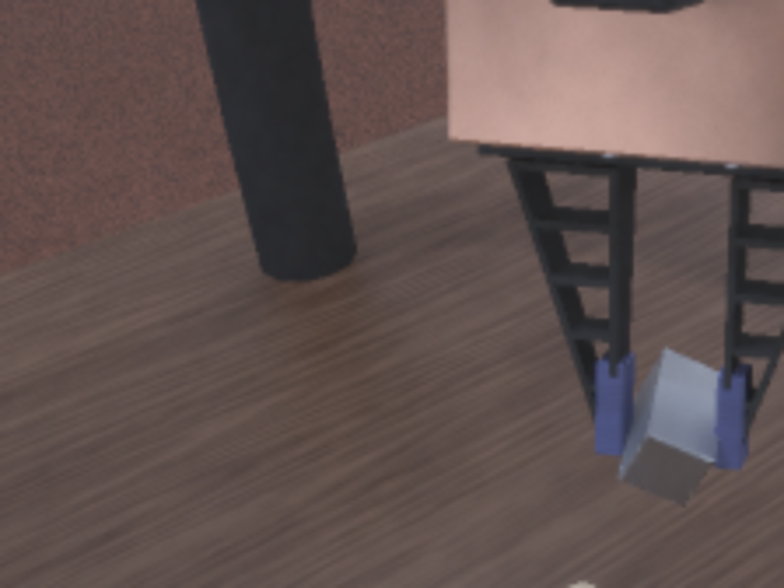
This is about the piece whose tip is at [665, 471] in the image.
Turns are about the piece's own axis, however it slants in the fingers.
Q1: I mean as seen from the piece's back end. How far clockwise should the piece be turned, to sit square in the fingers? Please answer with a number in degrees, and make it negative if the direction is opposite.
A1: 27
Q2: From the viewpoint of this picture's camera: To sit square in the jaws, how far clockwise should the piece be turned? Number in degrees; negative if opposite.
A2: -27
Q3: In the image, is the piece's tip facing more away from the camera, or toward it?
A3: toward
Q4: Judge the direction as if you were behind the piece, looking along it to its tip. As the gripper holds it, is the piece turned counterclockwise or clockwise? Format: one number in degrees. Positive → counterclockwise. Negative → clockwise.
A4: 27
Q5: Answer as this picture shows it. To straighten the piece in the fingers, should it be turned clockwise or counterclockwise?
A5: counterclockwise
